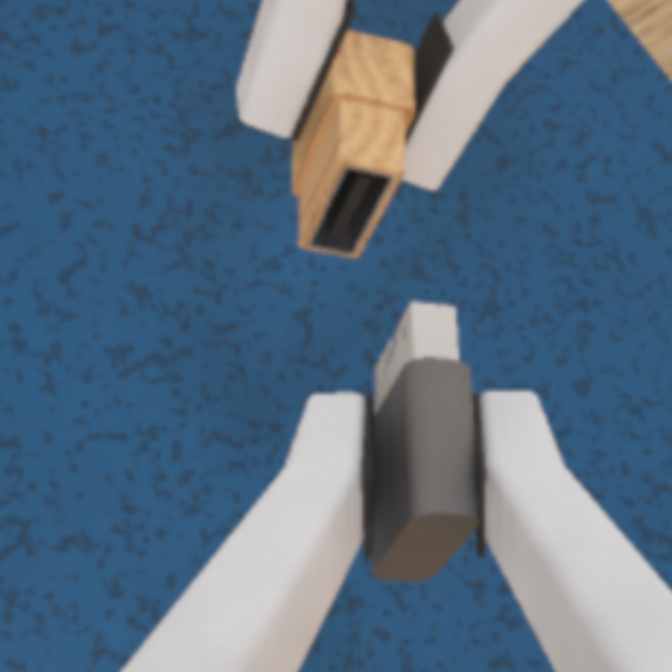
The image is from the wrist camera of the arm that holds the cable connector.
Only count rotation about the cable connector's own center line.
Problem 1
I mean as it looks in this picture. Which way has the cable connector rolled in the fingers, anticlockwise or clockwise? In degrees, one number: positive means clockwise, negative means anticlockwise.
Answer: 17
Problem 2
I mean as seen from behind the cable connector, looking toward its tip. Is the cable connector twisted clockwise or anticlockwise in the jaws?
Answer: Clockwise
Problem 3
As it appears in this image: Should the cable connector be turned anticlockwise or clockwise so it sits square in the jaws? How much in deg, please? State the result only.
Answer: Anticlockwise, 17°
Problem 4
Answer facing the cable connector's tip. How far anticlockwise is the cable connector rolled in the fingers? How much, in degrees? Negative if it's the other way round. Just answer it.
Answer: 17
